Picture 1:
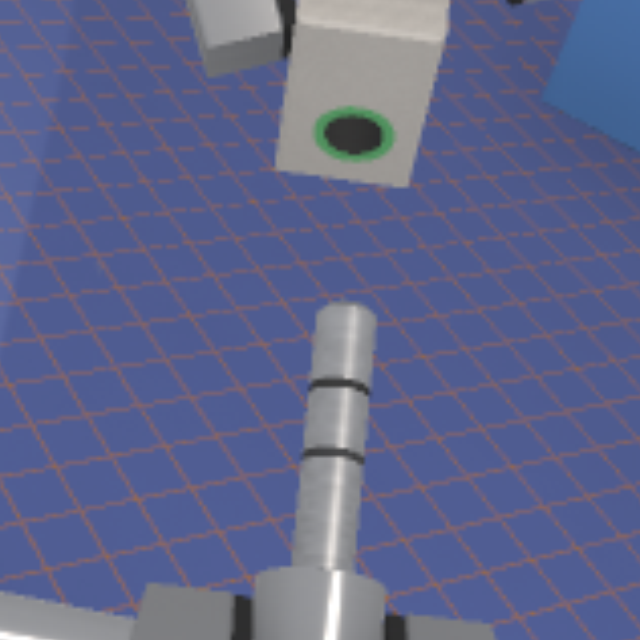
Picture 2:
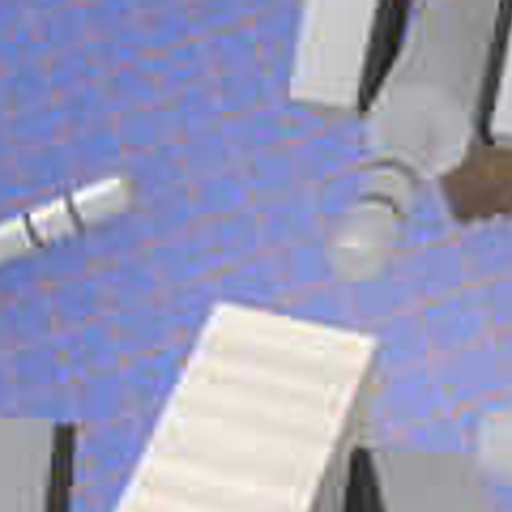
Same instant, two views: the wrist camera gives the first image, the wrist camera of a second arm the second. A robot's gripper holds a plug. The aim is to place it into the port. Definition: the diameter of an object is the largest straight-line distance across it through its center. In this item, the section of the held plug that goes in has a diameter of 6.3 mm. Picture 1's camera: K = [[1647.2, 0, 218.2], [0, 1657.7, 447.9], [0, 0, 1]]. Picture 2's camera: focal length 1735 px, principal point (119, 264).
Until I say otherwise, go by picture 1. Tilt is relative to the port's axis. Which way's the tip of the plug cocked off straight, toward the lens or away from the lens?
Toward

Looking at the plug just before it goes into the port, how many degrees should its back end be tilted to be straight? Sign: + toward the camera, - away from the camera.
+11°

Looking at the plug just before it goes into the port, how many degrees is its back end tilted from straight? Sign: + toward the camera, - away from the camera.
-11°

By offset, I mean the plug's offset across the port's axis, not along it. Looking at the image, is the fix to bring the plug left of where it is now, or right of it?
The fix is to bring it left.

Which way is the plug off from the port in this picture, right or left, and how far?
Right, 1.3 mm

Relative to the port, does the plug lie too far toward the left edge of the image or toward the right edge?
It lies too far toward the right edge.
